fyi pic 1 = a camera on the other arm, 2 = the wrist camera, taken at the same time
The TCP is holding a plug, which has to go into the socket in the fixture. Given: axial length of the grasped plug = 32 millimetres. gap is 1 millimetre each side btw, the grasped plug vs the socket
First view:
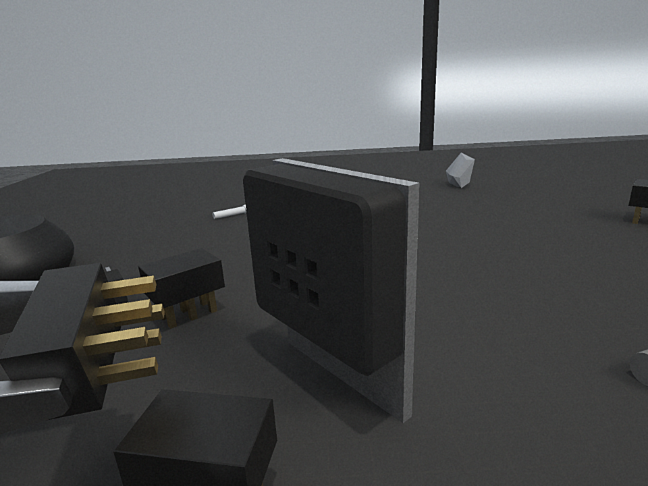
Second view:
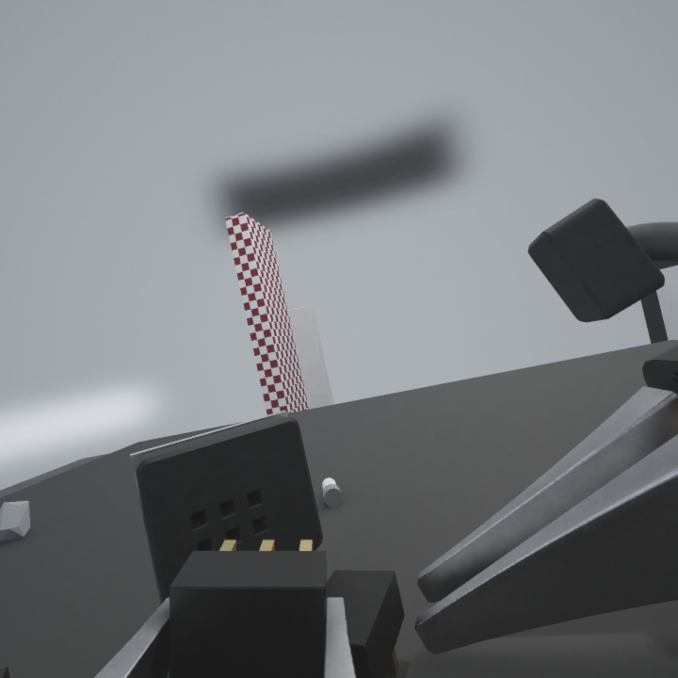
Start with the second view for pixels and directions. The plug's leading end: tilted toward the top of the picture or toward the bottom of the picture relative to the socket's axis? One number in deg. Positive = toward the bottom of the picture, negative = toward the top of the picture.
-8
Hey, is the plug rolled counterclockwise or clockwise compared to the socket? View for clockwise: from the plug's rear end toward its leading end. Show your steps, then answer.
Across its leading end, its midline runs from (225, 564) to (312, 564)
Matched to the socket, that would run from (226, 573) to (311, 555)
So it's rolled about 12° clockwise
Final answer: Clockwise
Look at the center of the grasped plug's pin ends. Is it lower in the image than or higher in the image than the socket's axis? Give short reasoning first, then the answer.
Leading end at (268, 564), socket at (230, 522)
Gap along the axis ≈ 51.9 mm
Pushed straight in, it lands at (230, 519)
Its miss has a component of 3.0 px toward the top of the picture
Scale that way ≈ 2.46 px/mm
Offset = 3.0 / 2.46 = 1.2 mm
Final answer: Higher
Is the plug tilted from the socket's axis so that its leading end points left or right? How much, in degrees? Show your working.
Leading end at (268, 564)
30 mm back along its center line: (249, 633)
If it were straight, that would be at (305, 608)
The difference has a component of 53.5 px left
At about 3.99 px/mm, that's 53.5 / 3.99 = 13.4 mm
Its rear end leans asin(13.4 / 30) = 27° that way, so its leading end points right
Final answer: Right, 27°
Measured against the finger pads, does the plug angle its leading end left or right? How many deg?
0°
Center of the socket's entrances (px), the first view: (291, 273)
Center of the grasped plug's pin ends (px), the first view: (155, 322)
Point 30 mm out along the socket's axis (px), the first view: (220, 301)
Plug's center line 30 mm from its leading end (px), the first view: (49, 340)
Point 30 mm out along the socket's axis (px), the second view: (249, 545)
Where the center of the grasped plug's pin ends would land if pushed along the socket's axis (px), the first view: (292, 271)
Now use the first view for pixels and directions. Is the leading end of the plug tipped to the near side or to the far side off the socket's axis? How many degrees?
Near side, 25°
